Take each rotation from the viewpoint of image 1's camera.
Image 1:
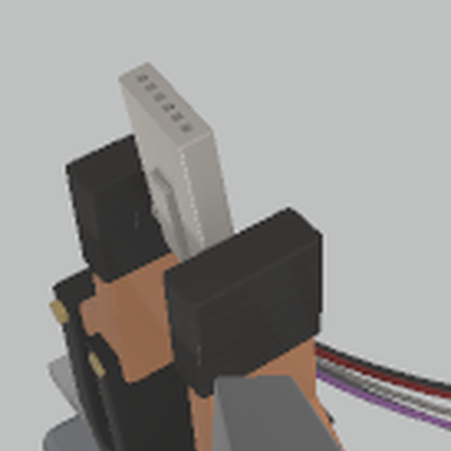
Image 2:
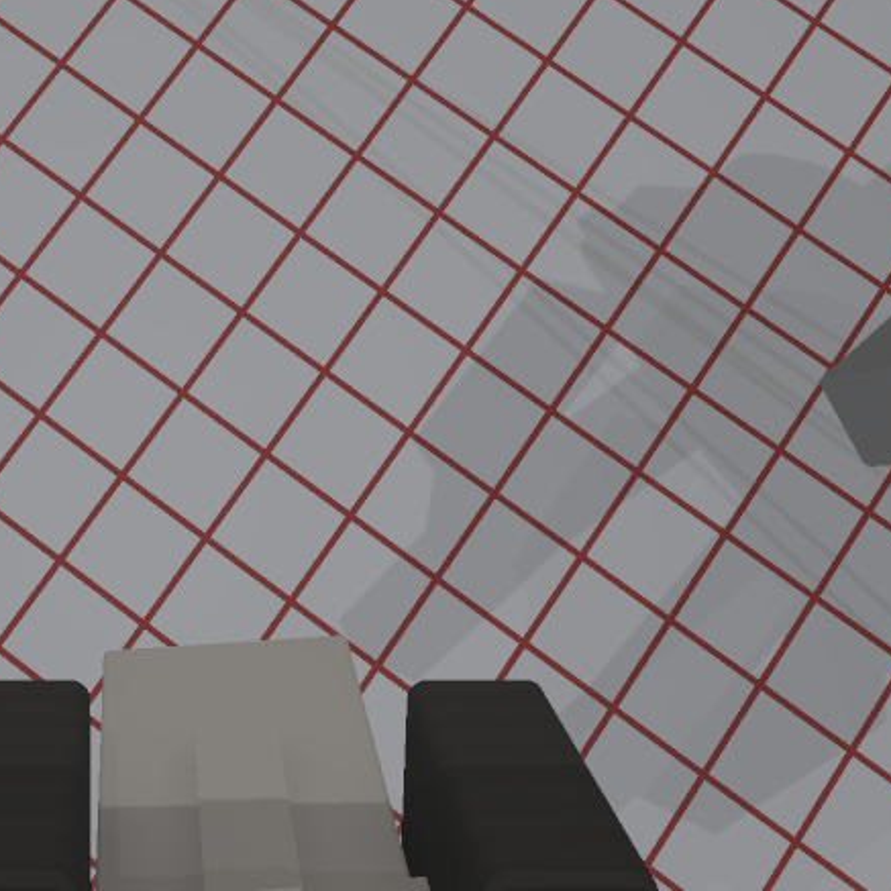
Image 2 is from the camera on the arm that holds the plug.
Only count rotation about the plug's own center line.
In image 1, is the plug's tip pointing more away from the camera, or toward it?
Toward

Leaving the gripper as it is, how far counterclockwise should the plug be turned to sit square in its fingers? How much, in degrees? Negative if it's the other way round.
4
